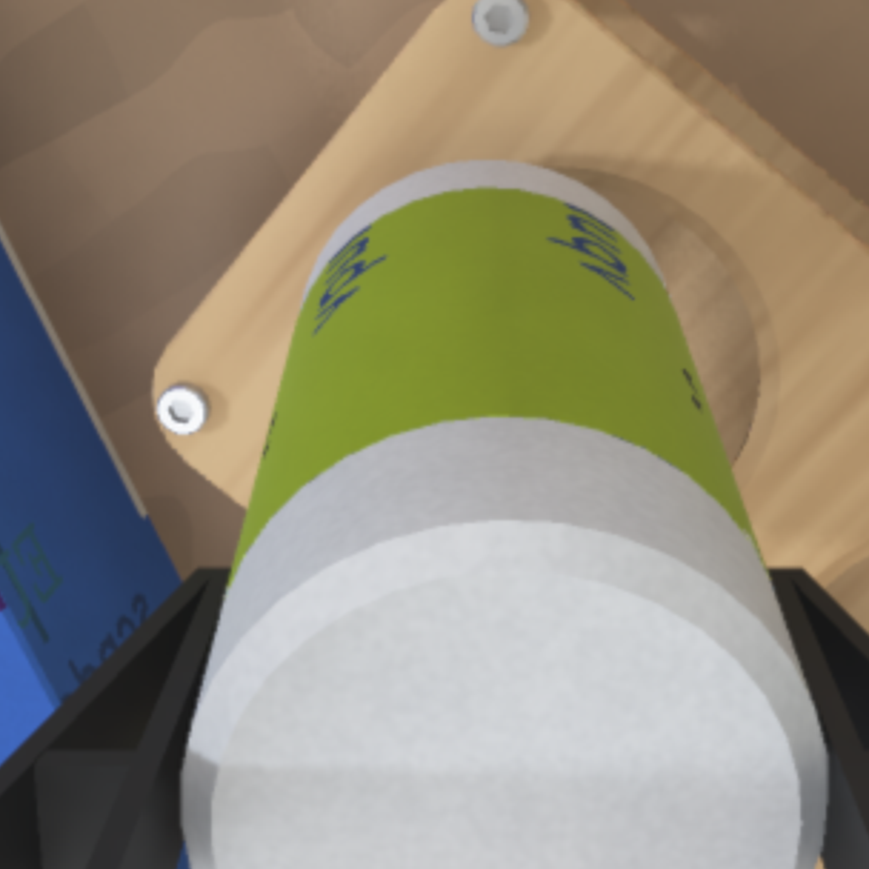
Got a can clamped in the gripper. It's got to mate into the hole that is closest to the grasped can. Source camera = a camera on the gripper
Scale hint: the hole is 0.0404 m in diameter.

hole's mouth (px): (562, 377)
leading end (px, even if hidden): (485, 334)
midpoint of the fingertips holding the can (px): (500, 603)
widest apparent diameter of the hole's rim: 392 px
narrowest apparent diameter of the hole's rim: 364 px
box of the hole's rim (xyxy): [369, 186, 759, 554]
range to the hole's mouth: 17.6 cm
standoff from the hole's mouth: 3.0 mm
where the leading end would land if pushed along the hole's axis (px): (489, 324)
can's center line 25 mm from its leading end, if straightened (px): (446, 425)

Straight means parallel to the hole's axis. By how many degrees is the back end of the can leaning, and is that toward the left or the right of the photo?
9°, toward the right.

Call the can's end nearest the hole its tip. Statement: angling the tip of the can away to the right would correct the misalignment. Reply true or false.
true

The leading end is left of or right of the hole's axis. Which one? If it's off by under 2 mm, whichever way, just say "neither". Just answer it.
left

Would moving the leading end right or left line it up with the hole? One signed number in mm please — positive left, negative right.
-8.8

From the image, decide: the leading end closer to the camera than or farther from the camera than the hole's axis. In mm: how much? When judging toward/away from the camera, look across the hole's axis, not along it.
2.8 mm closer

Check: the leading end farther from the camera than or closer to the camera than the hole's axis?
closer
